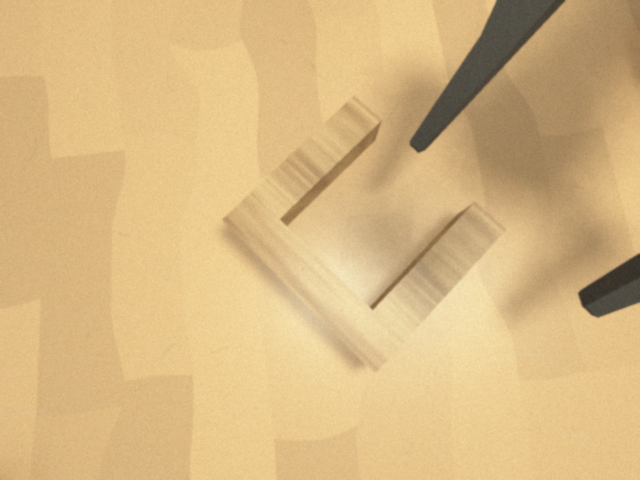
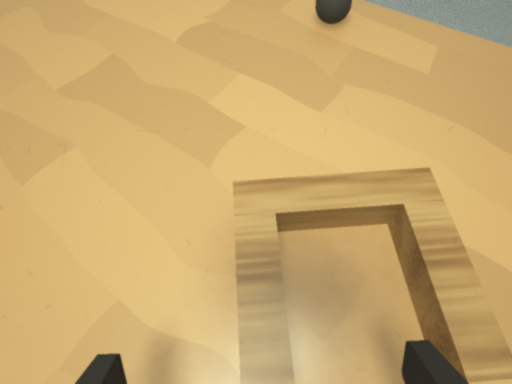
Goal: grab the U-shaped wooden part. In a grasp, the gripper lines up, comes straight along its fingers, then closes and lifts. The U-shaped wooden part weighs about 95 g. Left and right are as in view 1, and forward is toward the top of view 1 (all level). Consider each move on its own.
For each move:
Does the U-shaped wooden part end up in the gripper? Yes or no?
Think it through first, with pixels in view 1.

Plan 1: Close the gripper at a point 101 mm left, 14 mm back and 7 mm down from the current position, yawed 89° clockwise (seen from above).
Open fingertips: [212, 326] and [359, 185]
Their height above the table: 40 mm
Way in: clear.
Between the pads: nothing. They close 11 mm to the side of it.
Answer: No

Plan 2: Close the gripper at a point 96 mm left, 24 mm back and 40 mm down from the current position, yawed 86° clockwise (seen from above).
Open fingertips: [241, 345] and [358, 217]
Their height above the table: 7 mm
Way in: clear.
The fingers overlap it by 39 mm from their tips.
Width at the pads: 22 mm
Once gripped, the pads press on it head-on.
Weight: about 95 g
Center of mass: [348, 242]
The pads can hold that.
Answer: Yes

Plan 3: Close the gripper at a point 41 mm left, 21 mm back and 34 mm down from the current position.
Open fingertips: [337, 211] and [465, 340]
Their height above the table: 13 mm
Way in: clear.
The fingers overlap it by 30 mm from their tips.
Width at the pads: 22 mm
Once gripped, the pads press on it head-on.
Weight: about 95 g
Center of mass: [348, 242]
The pads can hold that.
Answer: Yes

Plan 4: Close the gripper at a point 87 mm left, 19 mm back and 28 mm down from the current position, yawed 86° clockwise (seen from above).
Open fingertips: [251, 337] and [375, 202]
Their height above the table: 20 mm
Way in: clear.
The fingers overlap it by 19 mm from their tips.
Width at the pads: 22 mm
Once gripped, the pads press on it head-on.
Weight: about 95 g
Center of mass: [348, 242]
The pads can hold that.
Answer: Yes

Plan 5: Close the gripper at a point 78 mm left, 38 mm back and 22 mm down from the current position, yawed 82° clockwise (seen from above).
Open fingertips: [271, 382] and [390, 230]
Their height above the table: 25 mm
Way in: clear.
The fingers overlap it by 11 mm from their tips.
Width at the pads: 23 mm
Once gripped, the pads press on it about 5° from head-on.
Weight: about 95 g
Center of mass: [348, 242]
The pads can hold that.
Answer: Yes

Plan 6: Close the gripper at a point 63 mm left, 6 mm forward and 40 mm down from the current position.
Open fingertips: [299, 171] and [418, 291]
Their height above the table: 8 mm
Way in: a finger hits the U-shaped wooden part at [480, 254].
Answer: No

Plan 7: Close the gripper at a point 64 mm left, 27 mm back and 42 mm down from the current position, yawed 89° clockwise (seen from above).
Open fingertips: [294, 346] and [415, 225]
Their height above the table: 6 mm
Way in: a finger hits the U-shaped wooden part at [474, 263].
Answer: No
